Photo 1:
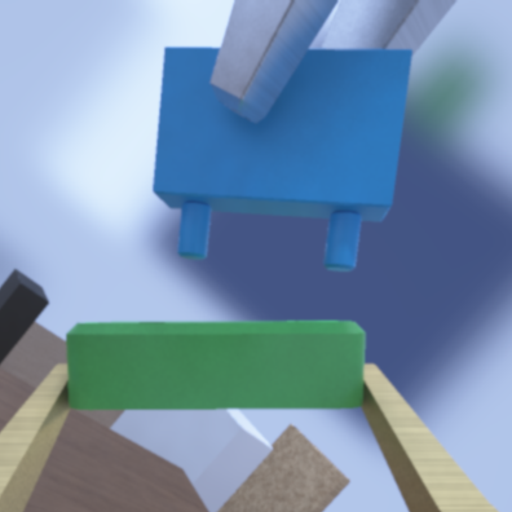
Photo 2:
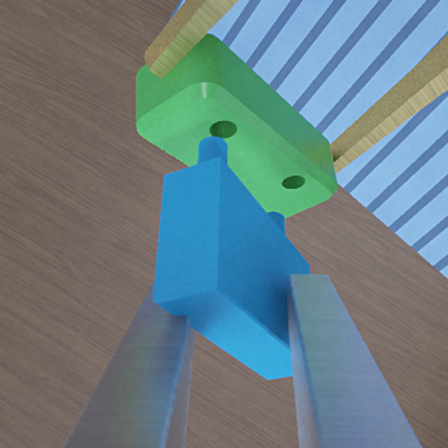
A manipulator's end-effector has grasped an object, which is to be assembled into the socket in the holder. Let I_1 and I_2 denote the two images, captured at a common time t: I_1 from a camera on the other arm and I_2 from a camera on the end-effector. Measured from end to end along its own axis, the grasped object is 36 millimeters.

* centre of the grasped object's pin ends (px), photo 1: [263, 263]
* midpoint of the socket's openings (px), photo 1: [222, 322]
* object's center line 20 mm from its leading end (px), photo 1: [275, 154]
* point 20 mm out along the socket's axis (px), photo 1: [222, 215]
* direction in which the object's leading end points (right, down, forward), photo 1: [-0.10, 0.99, 0.11]
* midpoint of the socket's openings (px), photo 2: [261, 158]
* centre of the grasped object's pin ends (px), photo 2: [245, 183]
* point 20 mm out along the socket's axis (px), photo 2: [270, 232]
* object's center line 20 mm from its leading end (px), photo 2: [245, 265]
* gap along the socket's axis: 11.1 mm
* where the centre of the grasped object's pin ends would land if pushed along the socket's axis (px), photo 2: [241, 142]
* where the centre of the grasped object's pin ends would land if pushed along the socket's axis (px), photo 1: [263, 321]
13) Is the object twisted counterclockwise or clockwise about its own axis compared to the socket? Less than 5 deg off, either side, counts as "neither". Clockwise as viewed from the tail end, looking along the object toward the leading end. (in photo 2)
clockwise
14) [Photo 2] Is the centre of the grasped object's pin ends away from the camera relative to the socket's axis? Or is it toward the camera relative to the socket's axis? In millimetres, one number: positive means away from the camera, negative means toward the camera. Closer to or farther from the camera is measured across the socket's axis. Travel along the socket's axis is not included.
-6.7
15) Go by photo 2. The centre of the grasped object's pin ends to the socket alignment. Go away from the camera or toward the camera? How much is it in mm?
away, 6.7 mm
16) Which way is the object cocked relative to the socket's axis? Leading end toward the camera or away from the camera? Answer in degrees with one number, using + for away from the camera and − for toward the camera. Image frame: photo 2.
4
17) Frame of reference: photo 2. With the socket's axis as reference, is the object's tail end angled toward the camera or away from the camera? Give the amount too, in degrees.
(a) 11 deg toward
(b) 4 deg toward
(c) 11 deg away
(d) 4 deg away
b
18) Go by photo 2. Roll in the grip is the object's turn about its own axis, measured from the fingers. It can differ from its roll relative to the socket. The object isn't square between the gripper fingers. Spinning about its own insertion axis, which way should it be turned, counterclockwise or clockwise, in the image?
clockwise
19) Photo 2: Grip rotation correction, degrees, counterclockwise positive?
-27°
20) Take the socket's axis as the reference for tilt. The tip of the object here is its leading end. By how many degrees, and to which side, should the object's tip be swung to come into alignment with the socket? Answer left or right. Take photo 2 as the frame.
5 degrees, left
